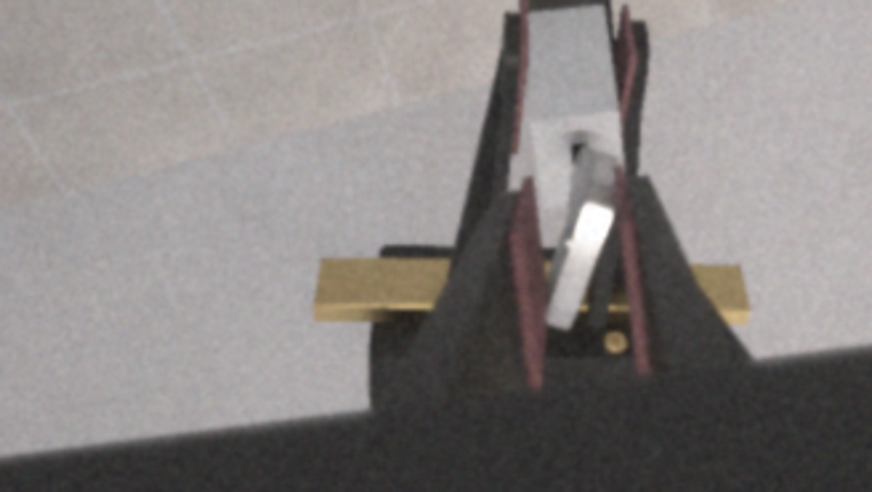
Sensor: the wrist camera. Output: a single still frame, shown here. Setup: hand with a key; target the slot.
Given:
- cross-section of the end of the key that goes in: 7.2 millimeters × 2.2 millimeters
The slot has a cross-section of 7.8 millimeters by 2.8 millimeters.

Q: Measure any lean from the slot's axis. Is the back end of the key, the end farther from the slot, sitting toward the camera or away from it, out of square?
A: Toward the camera
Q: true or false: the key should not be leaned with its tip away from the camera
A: true
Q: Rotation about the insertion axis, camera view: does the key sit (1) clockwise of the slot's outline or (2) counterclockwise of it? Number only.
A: 1
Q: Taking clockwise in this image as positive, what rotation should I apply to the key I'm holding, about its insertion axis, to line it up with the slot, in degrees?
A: -25.7°
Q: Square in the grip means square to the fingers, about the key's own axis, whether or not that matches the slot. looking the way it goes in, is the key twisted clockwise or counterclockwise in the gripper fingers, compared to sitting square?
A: clockwise
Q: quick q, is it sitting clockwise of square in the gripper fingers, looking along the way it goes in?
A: yes
